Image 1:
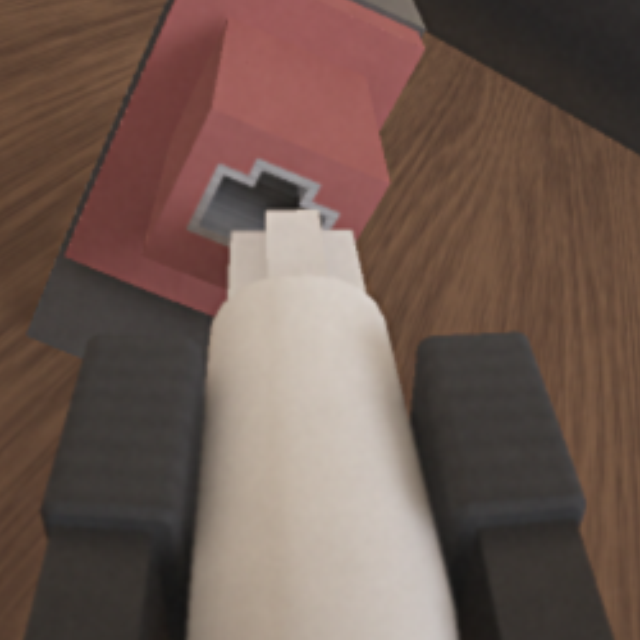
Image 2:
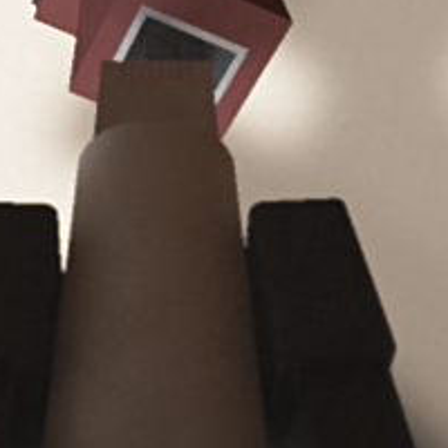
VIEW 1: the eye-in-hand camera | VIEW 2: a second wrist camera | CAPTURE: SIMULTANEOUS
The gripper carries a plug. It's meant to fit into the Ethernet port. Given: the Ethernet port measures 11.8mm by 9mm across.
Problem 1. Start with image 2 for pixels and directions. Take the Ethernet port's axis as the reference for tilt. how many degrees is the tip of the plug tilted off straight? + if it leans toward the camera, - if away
+5°
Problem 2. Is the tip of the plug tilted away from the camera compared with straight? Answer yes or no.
no
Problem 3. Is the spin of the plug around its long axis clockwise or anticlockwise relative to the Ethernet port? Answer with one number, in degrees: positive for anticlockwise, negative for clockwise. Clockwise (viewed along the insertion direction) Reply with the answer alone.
25
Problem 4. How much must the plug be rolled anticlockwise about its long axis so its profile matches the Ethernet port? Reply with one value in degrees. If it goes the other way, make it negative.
-25
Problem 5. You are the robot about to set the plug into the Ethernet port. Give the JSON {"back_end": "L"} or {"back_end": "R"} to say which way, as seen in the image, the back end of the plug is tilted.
{"back_end": "L"}
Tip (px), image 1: (291, 260)
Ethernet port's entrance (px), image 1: (262, 221)
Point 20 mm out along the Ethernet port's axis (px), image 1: (257, 340)
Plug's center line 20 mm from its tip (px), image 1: (300, 378)
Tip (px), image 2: (155, 85)
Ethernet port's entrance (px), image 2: (179, 58)
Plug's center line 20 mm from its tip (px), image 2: (155, 212)
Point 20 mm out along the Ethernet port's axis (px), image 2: (191, 154)
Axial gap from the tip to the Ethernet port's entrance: 7 mm
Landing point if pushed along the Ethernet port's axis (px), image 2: (153, 56)
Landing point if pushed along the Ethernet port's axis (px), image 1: (291, 223)
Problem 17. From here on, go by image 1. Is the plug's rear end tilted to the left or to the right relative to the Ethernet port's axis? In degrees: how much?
2 deg right
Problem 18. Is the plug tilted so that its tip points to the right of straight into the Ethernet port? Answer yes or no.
no
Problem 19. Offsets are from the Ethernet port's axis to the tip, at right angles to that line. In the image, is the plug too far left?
No
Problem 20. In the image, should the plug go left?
Yes
